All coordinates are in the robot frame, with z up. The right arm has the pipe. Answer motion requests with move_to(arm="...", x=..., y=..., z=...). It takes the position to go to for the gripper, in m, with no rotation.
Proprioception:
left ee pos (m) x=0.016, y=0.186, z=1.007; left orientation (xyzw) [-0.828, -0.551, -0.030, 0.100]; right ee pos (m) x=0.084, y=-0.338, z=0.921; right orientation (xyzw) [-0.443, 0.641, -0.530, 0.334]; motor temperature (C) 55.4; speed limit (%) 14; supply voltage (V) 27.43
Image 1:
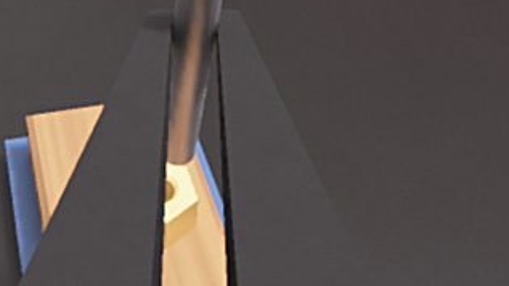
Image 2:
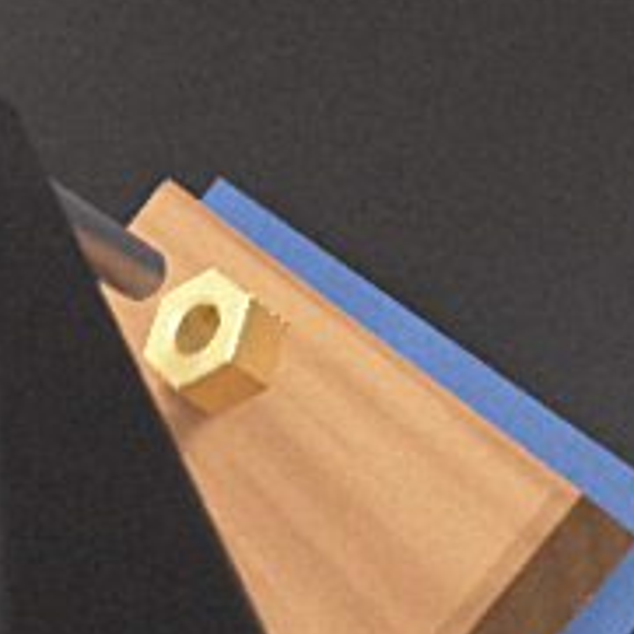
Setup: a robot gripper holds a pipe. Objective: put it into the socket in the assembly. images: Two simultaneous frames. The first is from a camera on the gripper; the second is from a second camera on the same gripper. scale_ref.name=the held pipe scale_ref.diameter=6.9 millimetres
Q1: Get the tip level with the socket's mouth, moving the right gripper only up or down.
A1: move_to(arm="right", x=0.084, y=-0.338, z=0.904)
